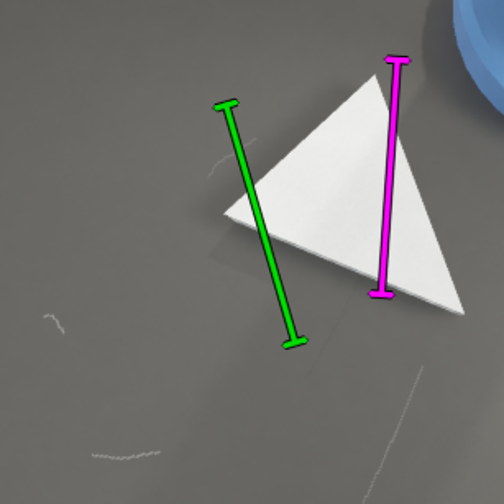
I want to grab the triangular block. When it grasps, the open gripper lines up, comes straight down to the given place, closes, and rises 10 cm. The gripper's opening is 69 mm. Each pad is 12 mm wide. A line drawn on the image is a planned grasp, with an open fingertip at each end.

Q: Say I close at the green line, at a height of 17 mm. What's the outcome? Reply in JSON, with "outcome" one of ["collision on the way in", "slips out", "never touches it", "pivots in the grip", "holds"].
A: {"outcome": "never touches it"}
